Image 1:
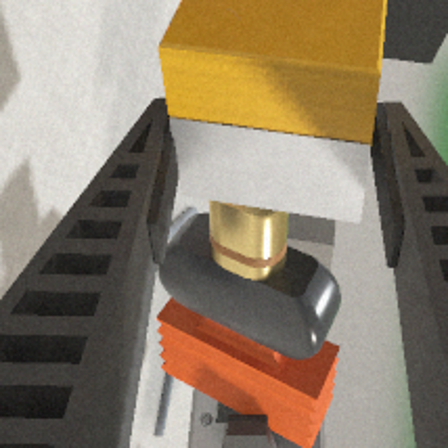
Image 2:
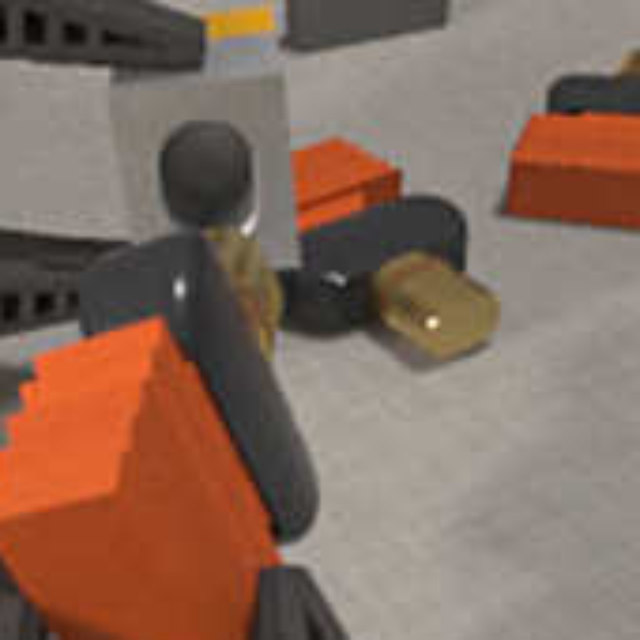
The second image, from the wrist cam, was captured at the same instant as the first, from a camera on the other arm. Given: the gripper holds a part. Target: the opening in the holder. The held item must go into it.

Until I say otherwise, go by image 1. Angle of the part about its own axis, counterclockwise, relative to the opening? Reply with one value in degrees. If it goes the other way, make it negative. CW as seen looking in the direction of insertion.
16.1
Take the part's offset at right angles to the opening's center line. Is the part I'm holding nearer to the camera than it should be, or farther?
It's farther than it should be.
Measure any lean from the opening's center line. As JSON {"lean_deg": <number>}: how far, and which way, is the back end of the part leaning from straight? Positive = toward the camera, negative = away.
{"lean_deg": 8.0}
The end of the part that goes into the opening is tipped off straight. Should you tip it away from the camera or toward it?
toward
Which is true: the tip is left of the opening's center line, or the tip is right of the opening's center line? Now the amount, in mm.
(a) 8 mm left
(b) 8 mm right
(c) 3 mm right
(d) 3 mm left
a
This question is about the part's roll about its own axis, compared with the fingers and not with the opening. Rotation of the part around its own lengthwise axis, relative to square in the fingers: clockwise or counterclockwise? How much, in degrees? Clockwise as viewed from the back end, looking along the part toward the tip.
counterclockwise, 26.0 degrees
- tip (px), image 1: (248,190)
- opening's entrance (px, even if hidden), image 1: (281,151)
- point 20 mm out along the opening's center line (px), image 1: (281,204)
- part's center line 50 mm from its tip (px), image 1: (246,314)
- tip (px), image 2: (232,278)
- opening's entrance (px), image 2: (207,184)
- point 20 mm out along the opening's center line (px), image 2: (209,233)
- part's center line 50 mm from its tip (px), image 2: (192,459)
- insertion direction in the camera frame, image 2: [0.03, -0.56, 0.83]
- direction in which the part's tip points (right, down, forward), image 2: [0.17, -0.57, 0.80]
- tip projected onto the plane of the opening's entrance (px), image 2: (229,226)
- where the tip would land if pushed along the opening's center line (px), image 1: (246,136)
